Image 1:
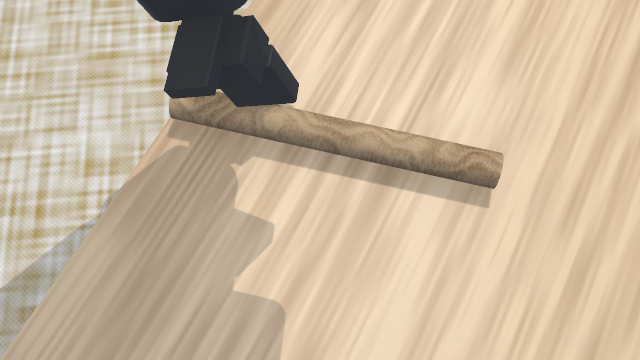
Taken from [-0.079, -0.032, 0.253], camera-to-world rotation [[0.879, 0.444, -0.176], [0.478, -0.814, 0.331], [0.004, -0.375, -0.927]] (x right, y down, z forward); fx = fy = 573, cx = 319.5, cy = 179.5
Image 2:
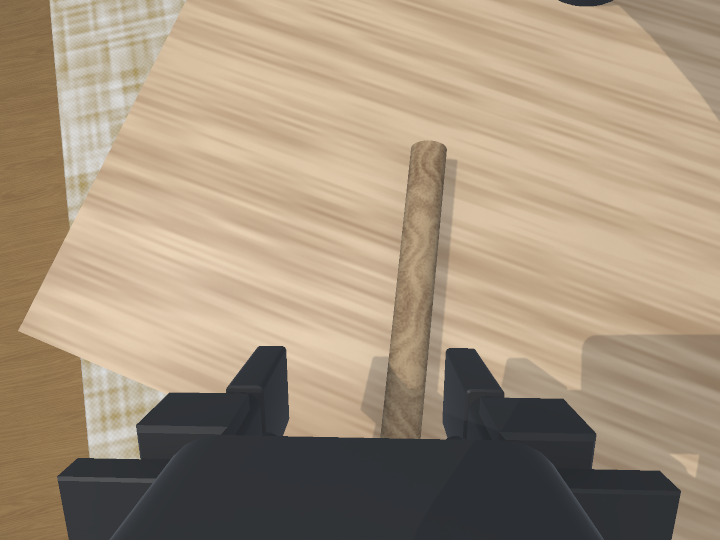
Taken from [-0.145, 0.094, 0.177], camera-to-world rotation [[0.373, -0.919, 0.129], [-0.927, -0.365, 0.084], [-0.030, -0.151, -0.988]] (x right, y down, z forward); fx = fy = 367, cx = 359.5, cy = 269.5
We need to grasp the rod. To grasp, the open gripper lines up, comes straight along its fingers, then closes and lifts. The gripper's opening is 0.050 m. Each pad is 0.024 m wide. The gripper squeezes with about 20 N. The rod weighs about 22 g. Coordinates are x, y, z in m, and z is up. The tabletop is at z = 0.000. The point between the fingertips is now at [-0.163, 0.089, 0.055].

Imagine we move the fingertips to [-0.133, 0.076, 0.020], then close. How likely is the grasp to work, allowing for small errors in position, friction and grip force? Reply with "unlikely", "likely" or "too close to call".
unlikely

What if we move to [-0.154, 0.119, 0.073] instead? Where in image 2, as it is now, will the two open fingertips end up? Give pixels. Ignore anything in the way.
[189, 323] and [364, 325]

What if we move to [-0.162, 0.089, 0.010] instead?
[312, 365] and [424, 367]

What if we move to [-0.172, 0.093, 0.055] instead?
[265, 406] and [421, 409]

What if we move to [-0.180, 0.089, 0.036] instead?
[280, 421] and [417, 423]

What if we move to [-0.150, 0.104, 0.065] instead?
[252, 330] and [416, 332]

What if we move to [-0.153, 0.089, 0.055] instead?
[299, 355] and [453, 357]

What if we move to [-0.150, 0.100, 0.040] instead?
[281, 332] and [416, 333]

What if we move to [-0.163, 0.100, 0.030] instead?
[275, 363] and [402, 364]
